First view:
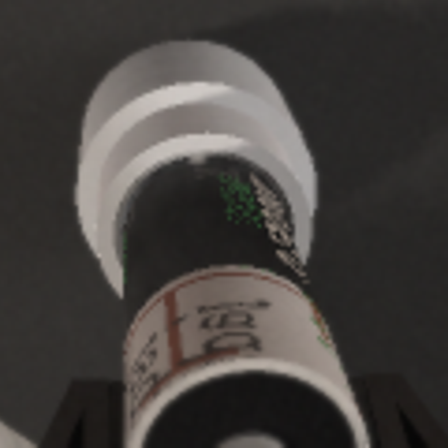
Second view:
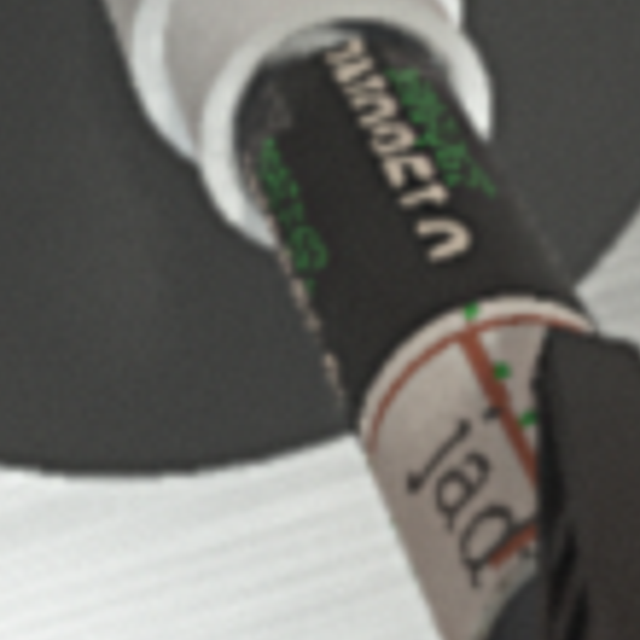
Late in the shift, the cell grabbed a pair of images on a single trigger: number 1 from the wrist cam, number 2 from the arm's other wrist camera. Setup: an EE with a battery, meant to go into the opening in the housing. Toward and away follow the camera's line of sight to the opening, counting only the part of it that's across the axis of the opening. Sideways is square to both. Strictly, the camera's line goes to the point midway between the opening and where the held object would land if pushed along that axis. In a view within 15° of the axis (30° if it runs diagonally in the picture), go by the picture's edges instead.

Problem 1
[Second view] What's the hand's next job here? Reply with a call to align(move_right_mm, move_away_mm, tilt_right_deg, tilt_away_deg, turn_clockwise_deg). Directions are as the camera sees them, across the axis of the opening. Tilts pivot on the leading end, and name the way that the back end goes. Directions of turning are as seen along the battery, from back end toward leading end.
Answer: align(-0.1, 0.0, 0, 0, 0)
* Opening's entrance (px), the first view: (204, 233)
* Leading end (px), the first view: (204, 236)
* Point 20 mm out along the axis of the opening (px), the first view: (217, 304)
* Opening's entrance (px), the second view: (346, 128)
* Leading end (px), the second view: (352, 137)
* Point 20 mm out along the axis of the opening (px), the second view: (431, 293)
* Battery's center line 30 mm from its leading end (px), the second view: (488, 405)
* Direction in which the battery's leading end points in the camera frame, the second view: [-0.24, -0.44, 0.86]
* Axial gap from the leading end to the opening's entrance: 0.0012 m
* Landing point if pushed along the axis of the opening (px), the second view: (347, 128)
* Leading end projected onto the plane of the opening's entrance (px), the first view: (204, 232)
